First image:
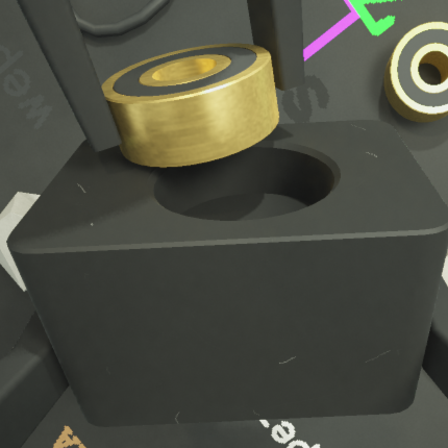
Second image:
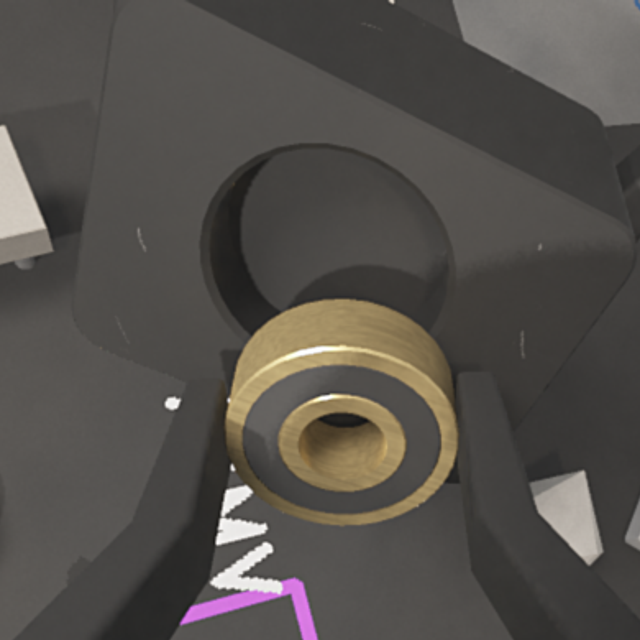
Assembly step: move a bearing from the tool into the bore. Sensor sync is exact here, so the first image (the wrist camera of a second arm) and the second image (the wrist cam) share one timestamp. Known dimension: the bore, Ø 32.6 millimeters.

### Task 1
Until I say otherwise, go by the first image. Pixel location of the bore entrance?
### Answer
(243, 174)

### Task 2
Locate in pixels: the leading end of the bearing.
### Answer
(199, 129)

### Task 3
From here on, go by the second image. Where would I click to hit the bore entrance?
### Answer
(327, 276)

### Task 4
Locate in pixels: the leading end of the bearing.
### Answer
(344, 396)

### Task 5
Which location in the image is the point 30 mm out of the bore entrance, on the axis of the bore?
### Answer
(281, 416)

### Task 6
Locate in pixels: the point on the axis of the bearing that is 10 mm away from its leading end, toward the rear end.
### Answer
(342, 440)

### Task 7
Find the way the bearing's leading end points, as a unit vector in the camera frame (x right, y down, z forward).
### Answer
[-0.03, -0.70, 0.71]

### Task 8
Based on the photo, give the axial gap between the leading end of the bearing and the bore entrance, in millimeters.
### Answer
3.4

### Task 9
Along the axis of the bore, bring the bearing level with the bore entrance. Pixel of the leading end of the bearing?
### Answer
(347, 382)

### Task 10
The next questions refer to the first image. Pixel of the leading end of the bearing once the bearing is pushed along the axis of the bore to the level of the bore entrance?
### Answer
(202, 146)

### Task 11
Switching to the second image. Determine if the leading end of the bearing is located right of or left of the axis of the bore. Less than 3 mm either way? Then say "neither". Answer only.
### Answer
Right

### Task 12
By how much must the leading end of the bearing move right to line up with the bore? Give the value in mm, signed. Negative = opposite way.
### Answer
-6.7

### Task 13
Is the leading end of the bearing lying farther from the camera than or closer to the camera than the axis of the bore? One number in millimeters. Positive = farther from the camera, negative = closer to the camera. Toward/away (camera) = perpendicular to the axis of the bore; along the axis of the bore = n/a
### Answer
16.1

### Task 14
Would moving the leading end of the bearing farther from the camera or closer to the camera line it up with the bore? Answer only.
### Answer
Closer

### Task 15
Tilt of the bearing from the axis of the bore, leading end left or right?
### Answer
Left

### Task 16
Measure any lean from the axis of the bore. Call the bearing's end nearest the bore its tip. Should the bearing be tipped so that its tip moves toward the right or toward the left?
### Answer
Its tip should move toward the right.

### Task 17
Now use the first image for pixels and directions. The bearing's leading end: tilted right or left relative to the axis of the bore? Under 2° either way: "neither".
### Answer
Right

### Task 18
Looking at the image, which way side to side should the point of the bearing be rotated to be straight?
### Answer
Left

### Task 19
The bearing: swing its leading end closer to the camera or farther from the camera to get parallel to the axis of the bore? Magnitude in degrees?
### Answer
2° closer

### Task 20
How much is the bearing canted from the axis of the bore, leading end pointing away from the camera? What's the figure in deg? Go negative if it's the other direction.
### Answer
2
